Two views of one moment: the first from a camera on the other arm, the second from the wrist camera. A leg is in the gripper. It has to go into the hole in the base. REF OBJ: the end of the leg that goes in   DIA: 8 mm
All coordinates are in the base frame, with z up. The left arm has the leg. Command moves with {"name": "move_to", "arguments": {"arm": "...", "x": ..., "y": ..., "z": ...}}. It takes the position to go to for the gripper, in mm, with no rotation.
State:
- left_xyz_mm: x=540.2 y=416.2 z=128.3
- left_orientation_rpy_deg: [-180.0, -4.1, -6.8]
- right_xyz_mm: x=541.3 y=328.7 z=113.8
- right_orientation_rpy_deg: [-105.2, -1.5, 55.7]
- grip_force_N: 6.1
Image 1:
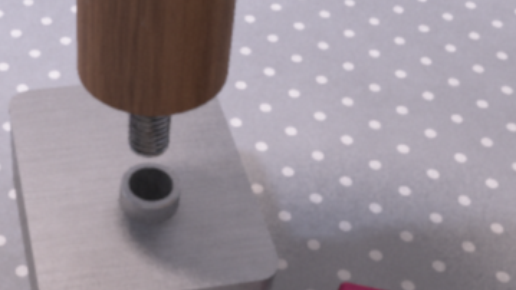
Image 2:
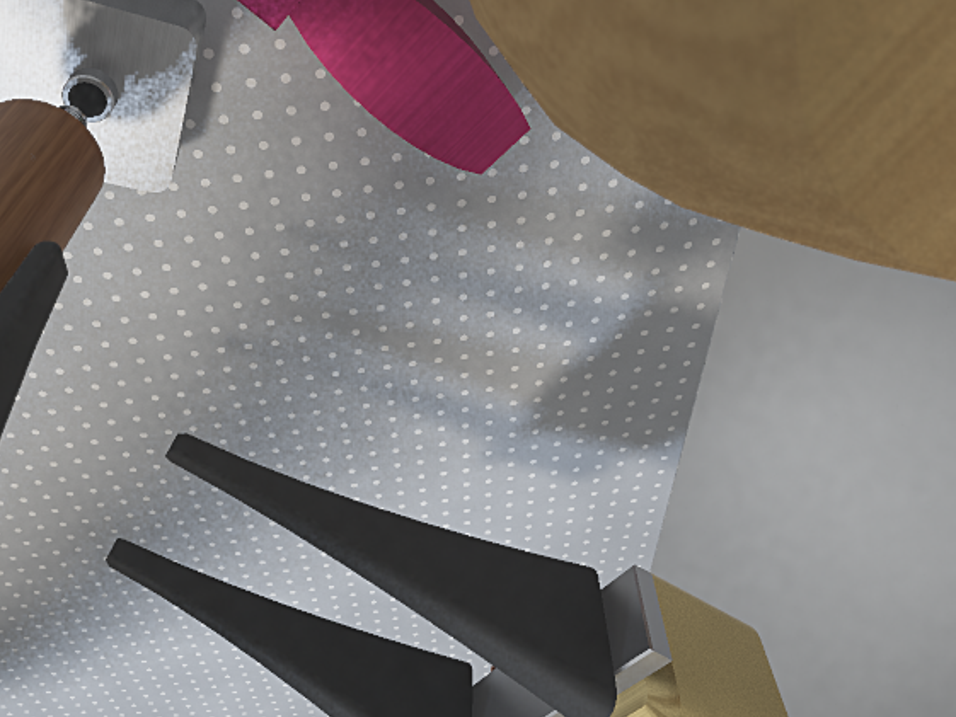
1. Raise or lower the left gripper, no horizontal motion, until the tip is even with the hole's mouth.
{"name": "move_to", "arguments": {"arm": "left", "x": 540.2, "y": 416.2, "z": 118.0}}
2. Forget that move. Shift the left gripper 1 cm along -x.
{"name": "move_to", "arguments": {"arm": "left", "x": 530.2, "y": 416.2, "z": 128.3}}
